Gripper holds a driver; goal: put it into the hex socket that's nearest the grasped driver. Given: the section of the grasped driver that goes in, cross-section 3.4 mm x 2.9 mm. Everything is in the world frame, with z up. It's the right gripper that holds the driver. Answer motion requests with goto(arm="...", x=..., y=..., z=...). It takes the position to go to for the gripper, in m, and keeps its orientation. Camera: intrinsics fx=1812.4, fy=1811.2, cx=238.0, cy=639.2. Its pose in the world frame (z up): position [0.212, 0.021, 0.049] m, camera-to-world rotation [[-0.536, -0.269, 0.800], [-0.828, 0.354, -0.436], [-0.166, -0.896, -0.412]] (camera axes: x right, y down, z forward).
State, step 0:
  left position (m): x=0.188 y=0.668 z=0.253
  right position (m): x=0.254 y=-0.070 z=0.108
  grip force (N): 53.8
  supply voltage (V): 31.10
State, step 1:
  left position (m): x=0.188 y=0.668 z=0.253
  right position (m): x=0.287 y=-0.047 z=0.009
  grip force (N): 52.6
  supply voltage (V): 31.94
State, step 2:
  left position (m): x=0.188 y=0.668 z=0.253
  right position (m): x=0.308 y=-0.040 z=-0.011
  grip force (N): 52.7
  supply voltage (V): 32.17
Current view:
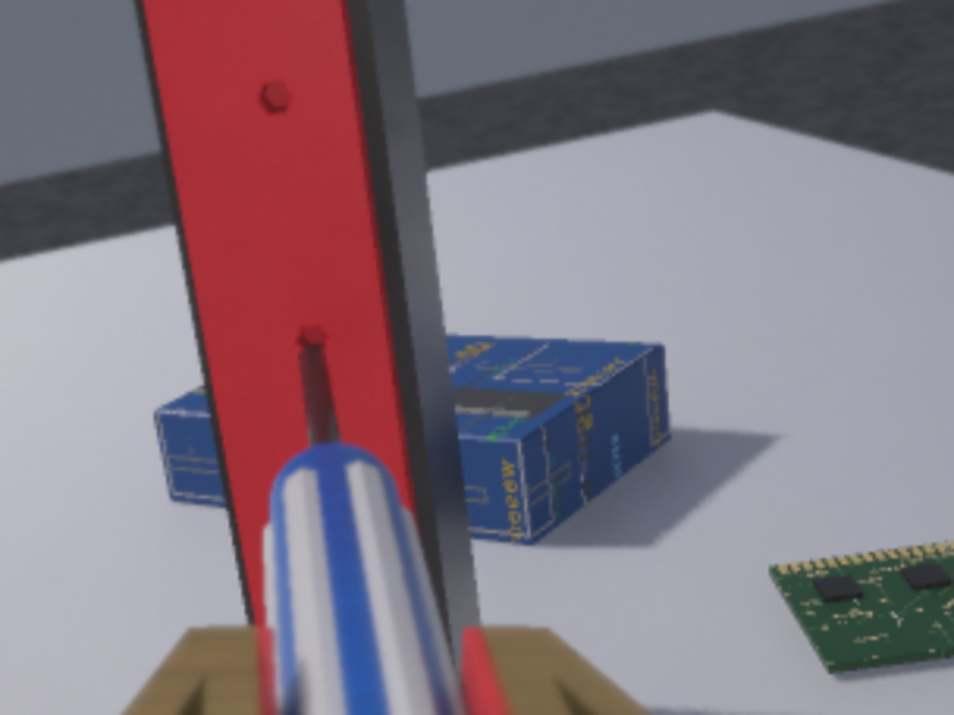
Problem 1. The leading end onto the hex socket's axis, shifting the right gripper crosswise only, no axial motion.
goto(arm="right", x=0.308, y=-0.040, z=-0.010)
